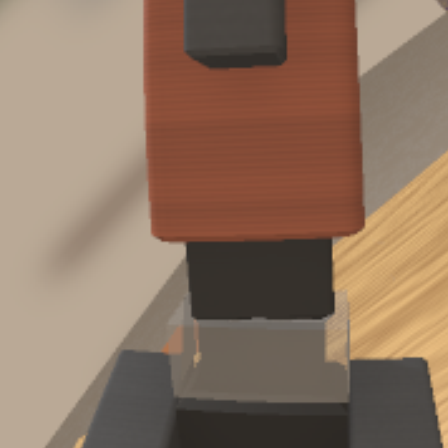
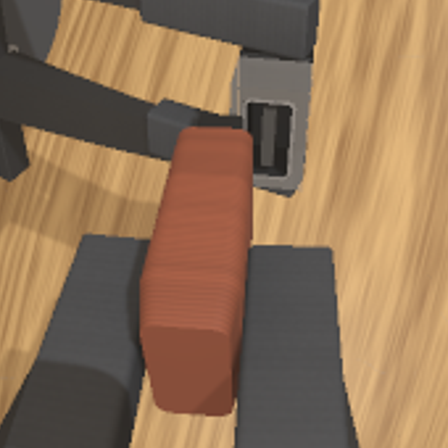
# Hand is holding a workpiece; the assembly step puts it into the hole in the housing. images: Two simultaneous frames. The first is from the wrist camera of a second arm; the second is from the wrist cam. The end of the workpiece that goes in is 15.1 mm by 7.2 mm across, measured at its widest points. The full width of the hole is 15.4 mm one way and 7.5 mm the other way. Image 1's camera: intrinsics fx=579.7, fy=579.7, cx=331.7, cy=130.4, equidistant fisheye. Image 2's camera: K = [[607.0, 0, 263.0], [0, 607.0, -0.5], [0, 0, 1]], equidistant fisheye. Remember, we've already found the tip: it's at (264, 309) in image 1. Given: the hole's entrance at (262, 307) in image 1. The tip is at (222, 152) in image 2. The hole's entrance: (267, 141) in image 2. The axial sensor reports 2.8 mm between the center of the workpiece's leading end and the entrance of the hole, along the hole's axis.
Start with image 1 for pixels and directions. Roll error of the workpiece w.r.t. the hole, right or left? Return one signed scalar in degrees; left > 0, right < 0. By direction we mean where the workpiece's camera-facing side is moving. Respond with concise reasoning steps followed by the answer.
Across its tip, its midline runs from (197, 309) to (334, 306)
Matched to the hole, that would run from (197, 309) to (334, 307)
So it's rolled about 2° right
=> -2
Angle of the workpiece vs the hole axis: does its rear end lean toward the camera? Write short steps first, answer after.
If it were straight, the workpiece would be seen about 68° from end-on
It's seen about 72° from end-on
Its rear end leans 72 - 68 = 4° away from the camera, so its tip points toward the camera
=> No
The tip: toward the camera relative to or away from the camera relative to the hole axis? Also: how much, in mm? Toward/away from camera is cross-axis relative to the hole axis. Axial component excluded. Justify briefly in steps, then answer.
Image 1: tip at (264, 309), hole at (262, 307)
Image 2: tip at (222, 152), hole at (267, 141)
Let g be the gap along the axis, d the offset away from image 1's camera, and s the offset to the right in image 1
s ≈ 0.2 mm
In image 1 it looks -0.2 mm out along the axis: 0.93 g + 0.37 d = -0.2
In image 2 it looks -7.2 mm across the axis (right is positive): 0.98 d + 0.21 s = -7.2
Solving: g = 2.7 mm, d = -7.4 mm
=> 7.4 mm toward
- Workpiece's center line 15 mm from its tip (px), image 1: (256, 172)
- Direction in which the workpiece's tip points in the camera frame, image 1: [0.04, 1.00, 0.01]
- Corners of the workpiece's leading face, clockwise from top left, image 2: (198, 113), (243, 114), (243, 187), (202, 186)
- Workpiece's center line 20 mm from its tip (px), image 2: (210, 233)
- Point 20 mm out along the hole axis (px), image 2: (253, 223)
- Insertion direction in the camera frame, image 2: [0.10, -0.39, 0.91]
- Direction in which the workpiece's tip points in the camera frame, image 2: [0.03, -0.36, 0.93]
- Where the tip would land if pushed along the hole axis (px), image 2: (224, 142)
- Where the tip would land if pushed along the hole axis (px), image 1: (265, 331)
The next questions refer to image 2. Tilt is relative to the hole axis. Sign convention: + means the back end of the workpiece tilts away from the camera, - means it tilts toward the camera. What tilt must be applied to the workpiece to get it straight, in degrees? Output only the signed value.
+3
